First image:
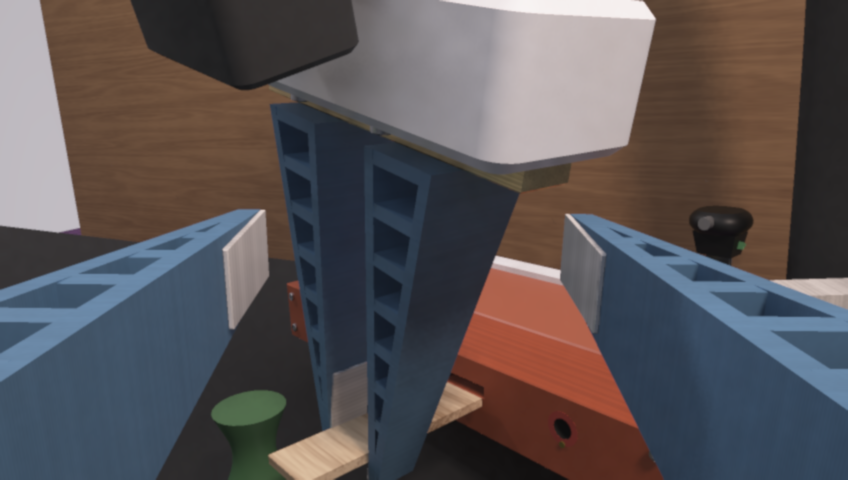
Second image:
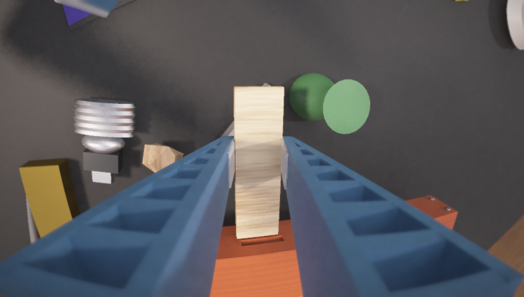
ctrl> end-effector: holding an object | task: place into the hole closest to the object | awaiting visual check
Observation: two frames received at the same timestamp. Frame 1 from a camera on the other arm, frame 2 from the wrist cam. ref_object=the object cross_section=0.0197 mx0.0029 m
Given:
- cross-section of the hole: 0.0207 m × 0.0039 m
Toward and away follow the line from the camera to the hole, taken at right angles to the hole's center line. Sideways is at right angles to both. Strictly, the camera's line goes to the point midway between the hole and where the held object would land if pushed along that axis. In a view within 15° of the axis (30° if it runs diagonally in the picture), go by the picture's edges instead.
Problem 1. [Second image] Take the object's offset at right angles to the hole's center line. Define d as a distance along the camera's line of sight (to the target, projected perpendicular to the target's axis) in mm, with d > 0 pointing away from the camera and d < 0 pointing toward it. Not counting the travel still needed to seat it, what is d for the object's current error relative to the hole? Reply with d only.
1.5

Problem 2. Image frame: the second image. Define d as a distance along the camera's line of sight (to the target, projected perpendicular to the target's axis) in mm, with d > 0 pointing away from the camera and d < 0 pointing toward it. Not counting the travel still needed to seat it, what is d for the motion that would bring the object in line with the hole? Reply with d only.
-1.5

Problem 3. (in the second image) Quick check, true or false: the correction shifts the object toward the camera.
True

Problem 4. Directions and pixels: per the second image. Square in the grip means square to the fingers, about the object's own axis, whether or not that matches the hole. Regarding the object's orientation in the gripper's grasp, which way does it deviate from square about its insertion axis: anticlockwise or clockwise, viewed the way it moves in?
Anticlockwise

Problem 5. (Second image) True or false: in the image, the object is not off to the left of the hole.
False

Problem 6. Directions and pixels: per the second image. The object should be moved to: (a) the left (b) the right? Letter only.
b
